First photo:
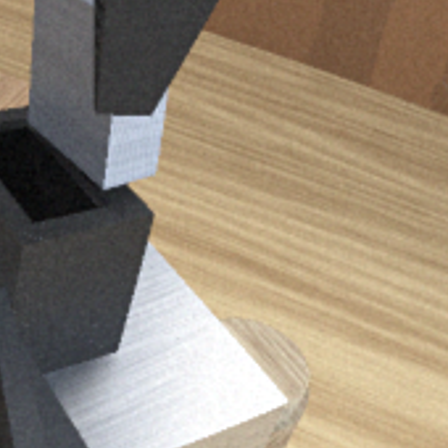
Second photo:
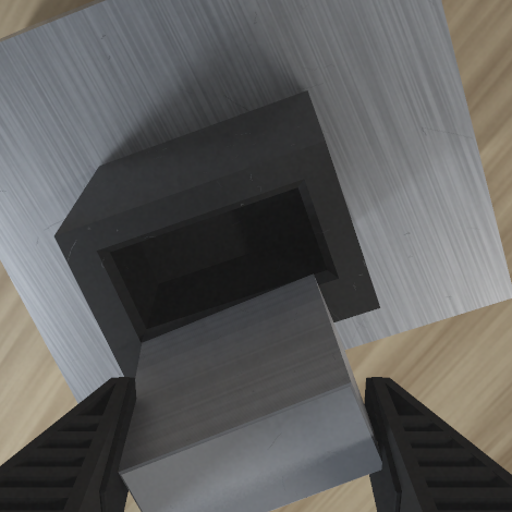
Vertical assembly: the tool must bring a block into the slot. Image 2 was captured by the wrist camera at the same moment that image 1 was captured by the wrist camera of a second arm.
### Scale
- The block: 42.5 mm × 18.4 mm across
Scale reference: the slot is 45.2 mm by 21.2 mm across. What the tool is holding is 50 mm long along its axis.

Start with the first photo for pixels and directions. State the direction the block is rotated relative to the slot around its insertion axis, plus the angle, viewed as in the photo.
counterclockwise, 2.6°
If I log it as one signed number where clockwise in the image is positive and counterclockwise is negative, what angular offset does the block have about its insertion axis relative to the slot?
-2.6°
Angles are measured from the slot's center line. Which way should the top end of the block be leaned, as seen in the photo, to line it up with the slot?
Right
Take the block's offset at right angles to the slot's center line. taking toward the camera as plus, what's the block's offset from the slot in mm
-9.5 mm
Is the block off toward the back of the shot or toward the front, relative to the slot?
Toward the back
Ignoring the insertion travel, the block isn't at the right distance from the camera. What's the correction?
Bring it closer to the camera.
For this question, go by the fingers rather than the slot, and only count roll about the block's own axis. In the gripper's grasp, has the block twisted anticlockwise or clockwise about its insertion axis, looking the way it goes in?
Anticlockwise
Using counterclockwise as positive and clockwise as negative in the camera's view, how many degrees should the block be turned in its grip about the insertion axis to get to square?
-22.6°
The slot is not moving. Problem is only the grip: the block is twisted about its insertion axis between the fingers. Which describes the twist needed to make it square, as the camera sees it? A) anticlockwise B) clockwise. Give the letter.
B
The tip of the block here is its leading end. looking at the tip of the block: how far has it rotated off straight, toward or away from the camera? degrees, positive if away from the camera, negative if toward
-2.1°
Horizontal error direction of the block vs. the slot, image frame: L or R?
R
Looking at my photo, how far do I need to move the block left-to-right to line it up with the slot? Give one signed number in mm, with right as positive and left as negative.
-16.2 mm
